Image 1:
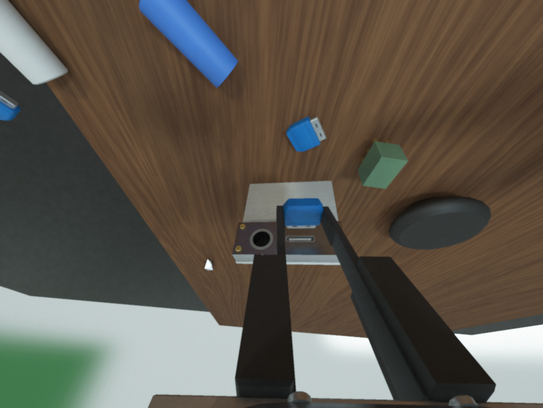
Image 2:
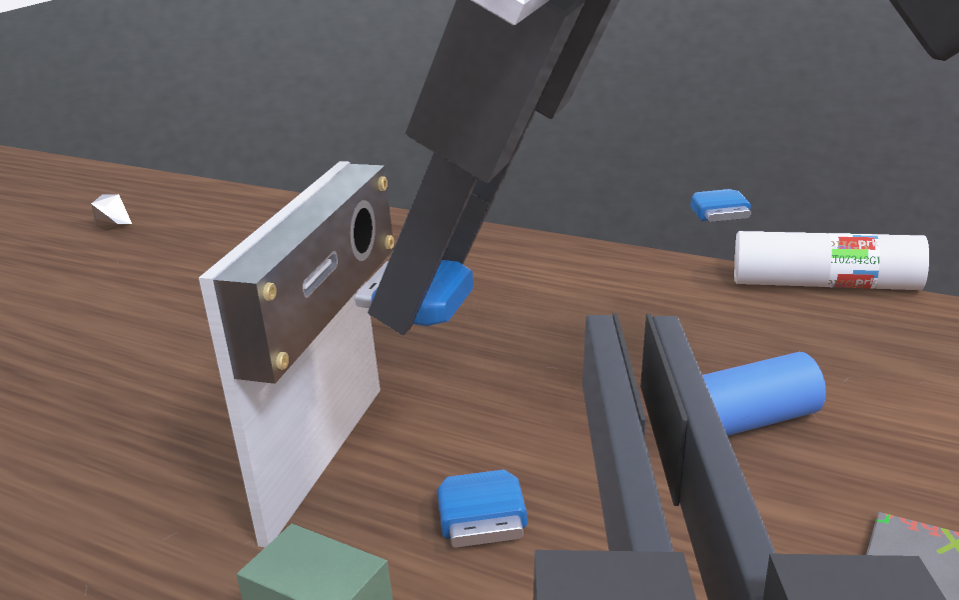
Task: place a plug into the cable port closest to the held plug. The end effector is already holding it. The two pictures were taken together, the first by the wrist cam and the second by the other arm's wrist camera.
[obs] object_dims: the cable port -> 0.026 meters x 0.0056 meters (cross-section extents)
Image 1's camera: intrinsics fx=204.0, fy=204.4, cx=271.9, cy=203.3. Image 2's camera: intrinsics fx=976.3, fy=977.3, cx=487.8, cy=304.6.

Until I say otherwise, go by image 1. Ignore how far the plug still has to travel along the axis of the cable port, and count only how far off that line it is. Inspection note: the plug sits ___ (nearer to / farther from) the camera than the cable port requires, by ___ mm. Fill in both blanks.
Farther from, 1.5 mm
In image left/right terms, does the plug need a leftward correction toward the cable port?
Yes
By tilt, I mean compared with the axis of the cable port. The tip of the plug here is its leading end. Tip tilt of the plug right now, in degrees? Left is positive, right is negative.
+4°
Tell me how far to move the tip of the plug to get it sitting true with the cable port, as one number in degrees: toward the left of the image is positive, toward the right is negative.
-4°
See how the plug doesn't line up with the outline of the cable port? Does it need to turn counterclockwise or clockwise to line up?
clockwise
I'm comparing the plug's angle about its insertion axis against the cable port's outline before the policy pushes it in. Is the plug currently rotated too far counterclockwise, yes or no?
Yes.
